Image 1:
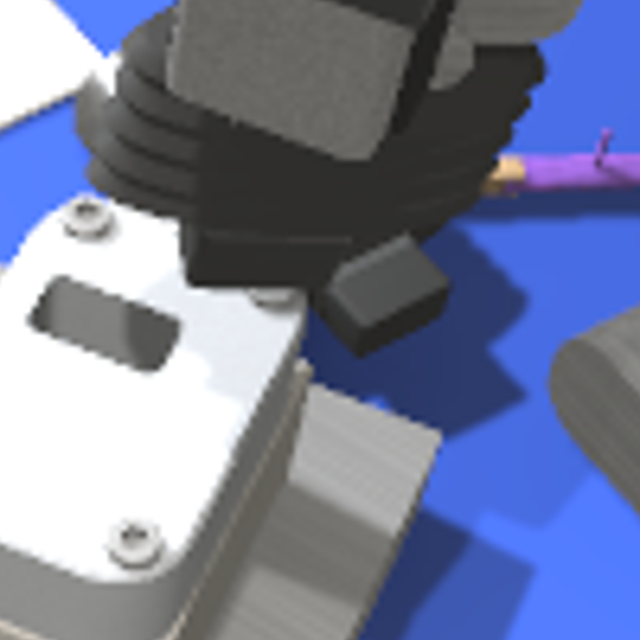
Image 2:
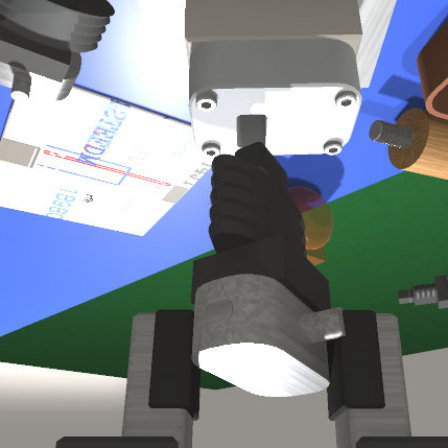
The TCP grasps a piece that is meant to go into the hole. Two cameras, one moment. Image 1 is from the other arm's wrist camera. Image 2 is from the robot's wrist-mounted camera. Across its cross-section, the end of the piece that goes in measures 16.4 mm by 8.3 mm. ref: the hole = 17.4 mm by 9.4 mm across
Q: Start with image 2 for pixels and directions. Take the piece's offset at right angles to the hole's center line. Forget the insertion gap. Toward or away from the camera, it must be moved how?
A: Away from the camera
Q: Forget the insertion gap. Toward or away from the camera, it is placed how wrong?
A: Too much toward the camera
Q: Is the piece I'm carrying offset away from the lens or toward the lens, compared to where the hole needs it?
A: It's offset toward the lens.
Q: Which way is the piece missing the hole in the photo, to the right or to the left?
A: It's missing it to the right.
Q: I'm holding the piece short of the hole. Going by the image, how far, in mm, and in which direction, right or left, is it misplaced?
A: 2.6 mm, right
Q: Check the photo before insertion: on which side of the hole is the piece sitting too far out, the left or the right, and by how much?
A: The right, 2.6 mm
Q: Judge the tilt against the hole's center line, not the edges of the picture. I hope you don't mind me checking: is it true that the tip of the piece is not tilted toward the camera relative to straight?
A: Yes
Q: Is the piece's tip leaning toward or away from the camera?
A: It's leaning away from the camera.
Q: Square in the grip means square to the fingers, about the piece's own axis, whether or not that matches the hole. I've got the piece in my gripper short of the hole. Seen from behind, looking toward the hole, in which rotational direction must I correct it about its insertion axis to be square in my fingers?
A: Clockwise
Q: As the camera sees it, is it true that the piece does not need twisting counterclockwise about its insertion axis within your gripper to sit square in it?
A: Yes
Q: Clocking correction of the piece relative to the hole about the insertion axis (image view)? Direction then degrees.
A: CW 31 deg
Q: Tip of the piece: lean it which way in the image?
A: Left
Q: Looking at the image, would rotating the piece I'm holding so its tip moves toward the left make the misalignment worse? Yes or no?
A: No
